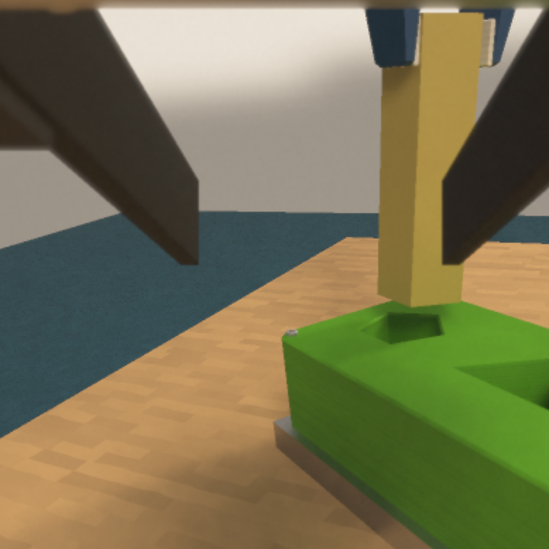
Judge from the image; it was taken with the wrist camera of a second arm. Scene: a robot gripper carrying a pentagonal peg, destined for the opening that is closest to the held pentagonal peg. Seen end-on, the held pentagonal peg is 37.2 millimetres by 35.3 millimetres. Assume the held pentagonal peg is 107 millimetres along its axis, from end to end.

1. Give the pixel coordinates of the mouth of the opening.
(403, 326)

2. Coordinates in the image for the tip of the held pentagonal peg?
(421, 294)

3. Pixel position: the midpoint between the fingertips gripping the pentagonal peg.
(438, 67)

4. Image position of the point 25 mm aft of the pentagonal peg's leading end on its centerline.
(424, 238)

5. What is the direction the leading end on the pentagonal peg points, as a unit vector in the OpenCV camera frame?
[0.02, 0.91, 0.42]

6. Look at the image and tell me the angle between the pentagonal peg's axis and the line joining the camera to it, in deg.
74

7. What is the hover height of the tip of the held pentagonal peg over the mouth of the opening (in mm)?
12.5

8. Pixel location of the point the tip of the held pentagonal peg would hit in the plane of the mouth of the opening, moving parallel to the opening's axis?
(421, 320)

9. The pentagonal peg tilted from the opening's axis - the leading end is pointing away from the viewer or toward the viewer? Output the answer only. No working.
Toward

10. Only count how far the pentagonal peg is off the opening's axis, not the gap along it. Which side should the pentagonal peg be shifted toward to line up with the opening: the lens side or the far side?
the lens side

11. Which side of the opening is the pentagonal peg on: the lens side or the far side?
the far side

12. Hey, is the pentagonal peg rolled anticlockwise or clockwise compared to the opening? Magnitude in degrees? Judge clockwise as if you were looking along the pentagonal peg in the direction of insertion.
0°
